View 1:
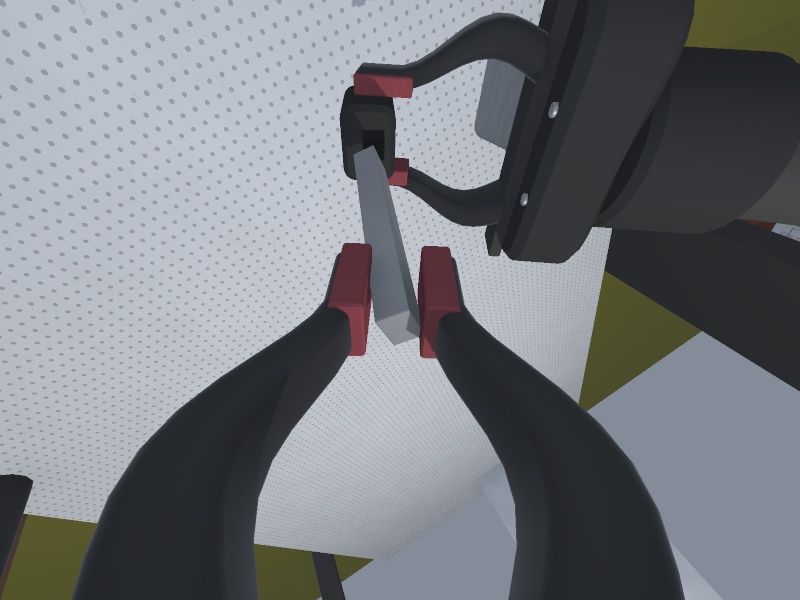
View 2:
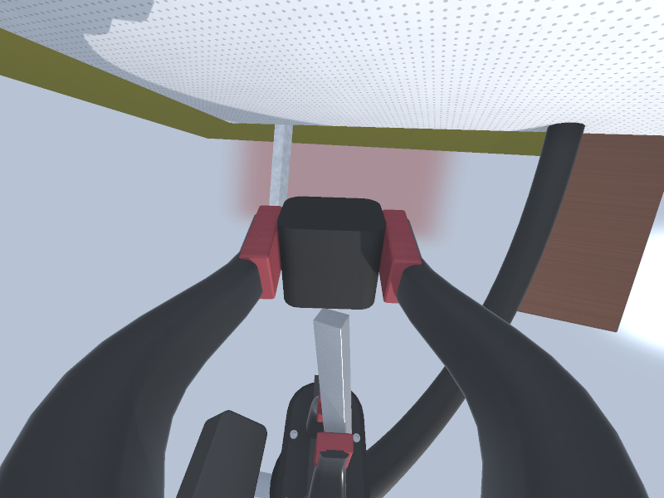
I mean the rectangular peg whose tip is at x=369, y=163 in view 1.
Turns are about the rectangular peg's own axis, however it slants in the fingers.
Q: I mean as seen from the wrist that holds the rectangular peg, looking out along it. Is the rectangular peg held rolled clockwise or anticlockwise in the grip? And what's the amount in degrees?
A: anticlockwise, 24°

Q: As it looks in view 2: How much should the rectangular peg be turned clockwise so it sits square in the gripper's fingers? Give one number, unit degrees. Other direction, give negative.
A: -24

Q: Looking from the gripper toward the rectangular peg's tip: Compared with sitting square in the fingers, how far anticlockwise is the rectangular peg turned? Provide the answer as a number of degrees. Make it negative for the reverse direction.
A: +24
